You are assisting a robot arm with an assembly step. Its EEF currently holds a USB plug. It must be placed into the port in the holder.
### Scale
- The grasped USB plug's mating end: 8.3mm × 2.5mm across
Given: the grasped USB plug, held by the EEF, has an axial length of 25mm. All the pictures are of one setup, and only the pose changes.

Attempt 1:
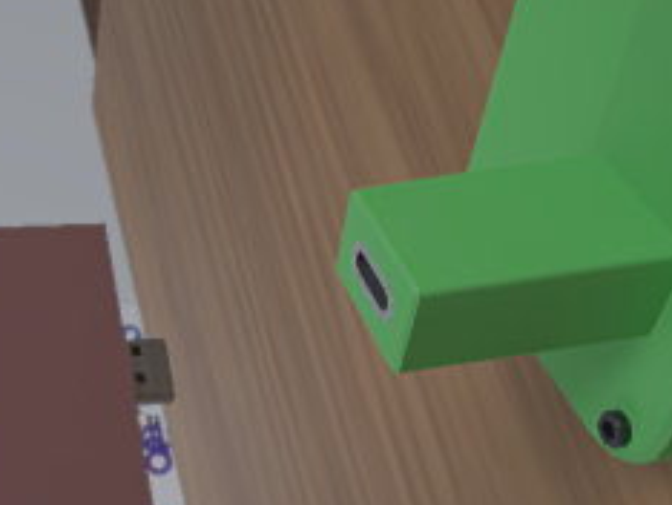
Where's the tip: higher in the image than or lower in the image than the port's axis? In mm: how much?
6.2 mm lower

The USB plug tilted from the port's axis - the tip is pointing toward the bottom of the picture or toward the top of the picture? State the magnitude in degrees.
7 degrees down

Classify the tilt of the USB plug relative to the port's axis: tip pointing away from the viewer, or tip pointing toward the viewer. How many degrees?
1 degree toward

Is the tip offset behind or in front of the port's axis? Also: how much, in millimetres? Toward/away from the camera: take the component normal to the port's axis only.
1.2 mm in front

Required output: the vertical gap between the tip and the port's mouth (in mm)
22.9

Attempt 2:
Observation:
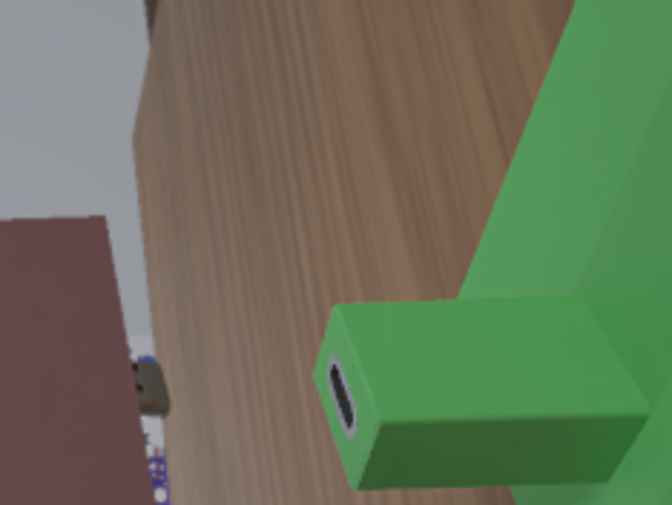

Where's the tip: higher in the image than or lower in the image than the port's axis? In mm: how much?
1.3 mm higher

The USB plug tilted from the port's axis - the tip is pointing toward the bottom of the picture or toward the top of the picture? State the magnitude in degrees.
7 degrees down

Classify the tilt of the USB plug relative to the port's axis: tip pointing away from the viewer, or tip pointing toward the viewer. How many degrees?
6 degrees away

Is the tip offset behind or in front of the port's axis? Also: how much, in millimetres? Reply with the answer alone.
2.3 mm in front

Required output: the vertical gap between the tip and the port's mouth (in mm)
19.6

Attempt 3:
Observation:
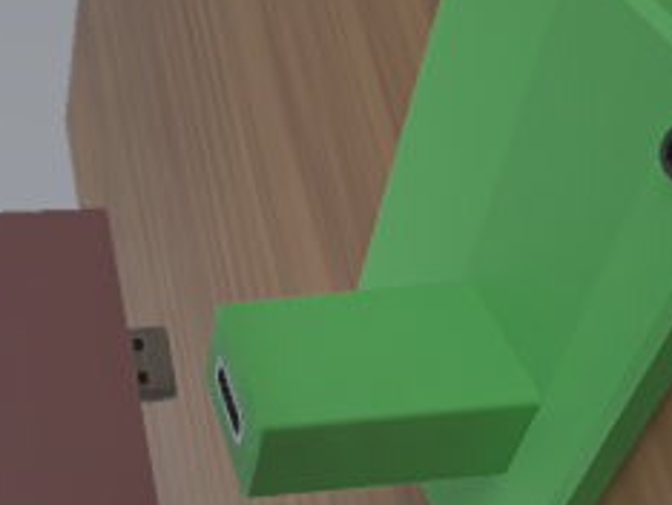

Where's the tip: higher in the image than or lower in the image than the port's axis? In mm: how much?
4.5 mm higher

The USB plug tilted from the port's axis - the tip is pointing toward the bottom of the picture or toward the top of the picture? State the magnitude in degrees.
1 degree down

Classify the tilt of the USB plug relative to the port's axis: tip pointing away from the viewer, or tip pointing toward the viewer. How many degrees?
0 degrees

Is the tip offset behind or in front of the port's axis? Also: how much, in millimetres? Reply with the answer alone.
2.1 mm behind

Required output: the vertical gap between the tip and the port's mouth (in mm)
5.2
